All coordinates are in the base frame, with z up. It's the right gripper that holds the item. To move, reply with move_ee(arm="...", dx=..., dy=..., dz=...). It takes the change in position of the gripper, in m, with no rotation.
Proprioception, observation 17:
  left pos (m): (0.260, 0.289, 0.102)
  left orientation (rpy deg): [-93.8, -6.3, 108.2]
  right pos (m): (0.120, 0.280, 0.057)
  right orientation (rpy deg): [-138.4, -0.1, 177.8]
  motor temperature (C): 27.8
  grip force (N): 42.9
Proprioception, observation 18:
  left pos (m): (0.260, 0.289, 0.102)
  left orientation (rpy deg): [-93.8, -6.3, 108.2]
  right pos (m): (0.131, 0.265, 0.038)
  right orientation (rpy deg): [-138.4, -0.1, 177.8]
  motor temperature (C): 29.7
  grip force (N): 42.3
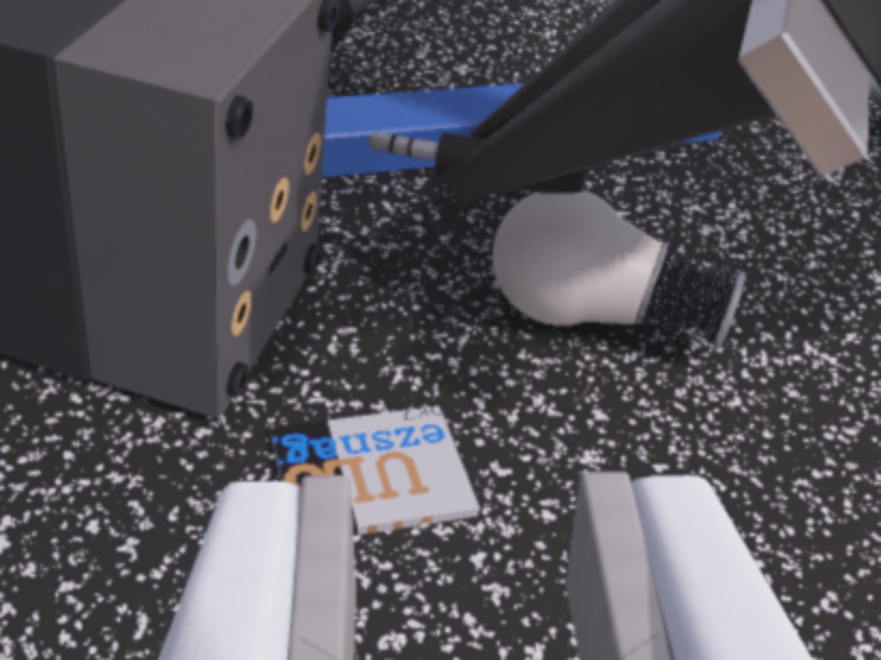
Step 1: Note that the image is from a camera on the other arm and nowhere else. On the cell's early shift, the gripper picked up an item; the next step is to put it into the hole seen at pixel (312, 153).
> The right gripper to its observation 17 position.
move_ee(arm="right", dx=-0.011, dy=0.015, dz=0.019)

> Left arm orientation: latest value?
[-93.8, -6.3, 108.2]
